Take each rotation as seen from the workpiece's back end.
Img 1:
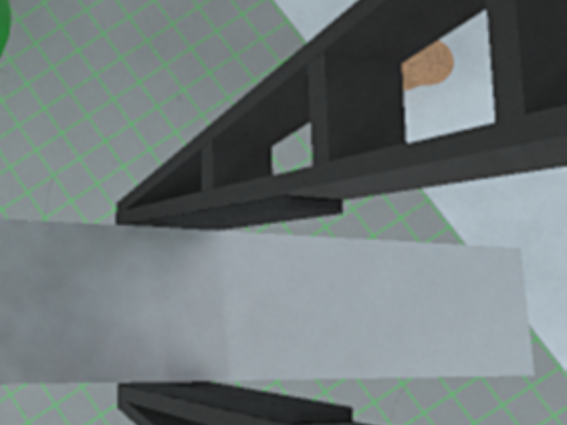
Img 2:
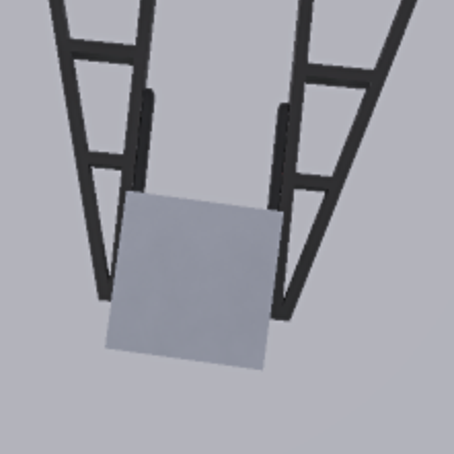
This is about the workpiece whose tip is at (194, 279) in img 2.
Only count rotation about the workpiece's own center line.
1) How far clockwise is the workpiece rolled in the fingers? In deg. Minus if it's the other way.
-2
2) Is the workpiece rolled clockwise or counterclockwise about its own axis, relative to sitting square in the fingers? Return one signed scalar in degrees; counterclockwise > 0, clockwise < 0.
2
